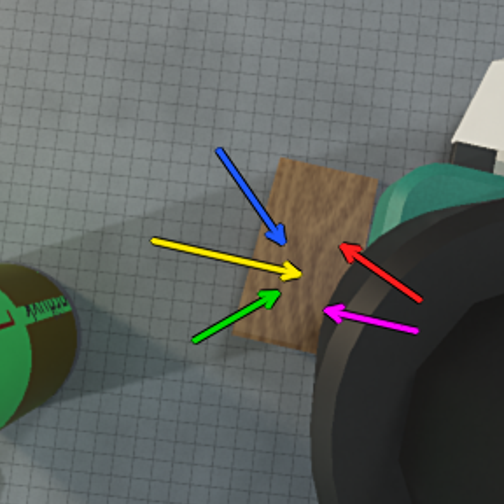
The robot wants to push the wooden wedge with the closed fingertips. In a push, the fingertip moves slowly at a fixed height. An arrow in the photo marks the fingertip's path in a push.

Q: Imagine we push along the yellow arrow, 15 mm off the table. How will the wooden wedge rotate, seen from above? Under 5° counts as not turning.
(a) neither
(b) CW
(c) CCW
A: a
